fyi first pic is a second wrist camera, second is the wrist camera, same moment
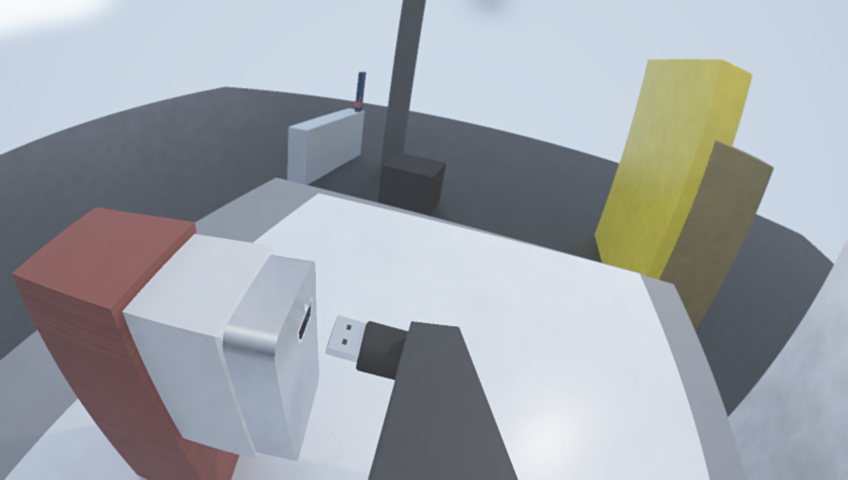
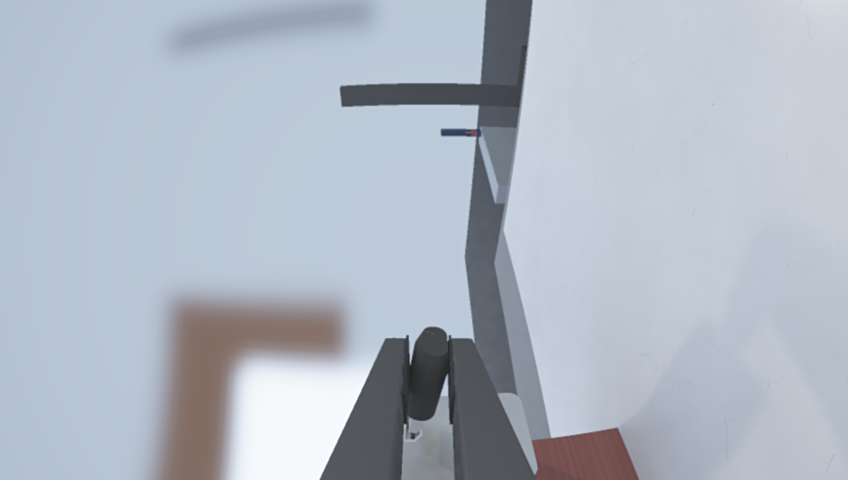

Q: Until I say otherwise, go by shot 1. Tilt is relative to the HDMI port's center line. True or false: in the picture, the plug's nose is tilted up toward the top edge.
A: True
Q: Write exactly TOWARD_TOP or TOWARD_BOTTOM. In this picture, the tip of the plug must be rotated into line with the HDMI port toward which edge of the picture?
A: TOWARD_BOTTOM
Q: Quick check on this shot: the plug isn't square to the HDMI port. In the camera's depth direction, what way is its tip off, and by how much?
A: Toward the camera, 5°
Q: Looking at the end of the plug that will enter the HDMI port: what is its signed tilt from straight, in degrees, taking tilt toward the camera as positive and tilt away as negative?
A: 5°
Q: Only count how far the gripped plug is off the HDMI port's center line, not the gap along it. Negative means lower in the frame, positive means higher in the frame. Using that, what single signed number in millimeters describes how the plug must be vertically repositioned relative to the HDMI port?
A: +2.9 mm
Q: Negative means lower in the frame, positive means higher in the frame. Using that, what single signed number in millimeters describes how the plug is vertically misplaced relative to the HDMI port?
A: -2.9 mm
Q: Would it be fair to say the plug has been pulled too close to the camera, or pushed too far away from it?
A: pulled
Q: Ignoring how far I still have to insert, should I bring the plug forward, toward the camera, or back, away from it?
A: I should bring it back.
